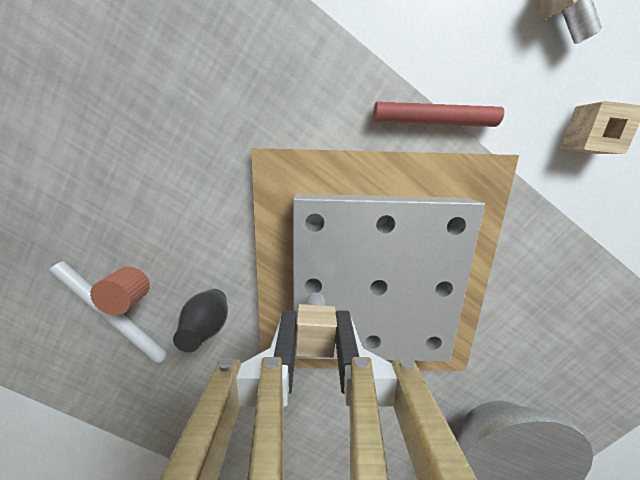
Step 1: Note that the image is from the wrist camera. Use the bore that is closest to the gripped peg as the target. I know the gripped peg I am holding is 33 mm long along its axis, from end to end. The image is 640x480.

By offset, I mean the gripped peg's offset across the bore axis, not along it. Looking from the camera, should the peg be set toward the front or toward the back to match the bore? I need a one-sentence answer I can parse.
It should be set toward the front.

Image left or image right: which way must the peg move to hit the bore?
Image left
